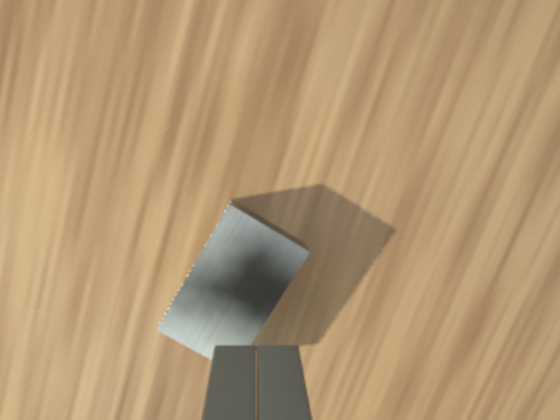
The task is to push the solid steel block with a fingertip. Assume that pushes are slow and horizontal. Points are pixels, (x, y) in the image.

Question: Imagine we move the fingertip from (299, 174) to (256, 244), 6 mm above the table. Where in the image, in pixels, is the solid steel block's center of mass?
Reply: (232, 285)

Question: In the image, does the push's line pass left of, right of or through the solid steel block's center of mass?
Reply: Through it

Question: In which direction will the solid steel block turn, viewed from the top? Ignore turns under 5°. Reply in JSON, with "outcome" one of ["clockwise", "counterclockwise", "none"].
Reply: {"outcome": "none"}
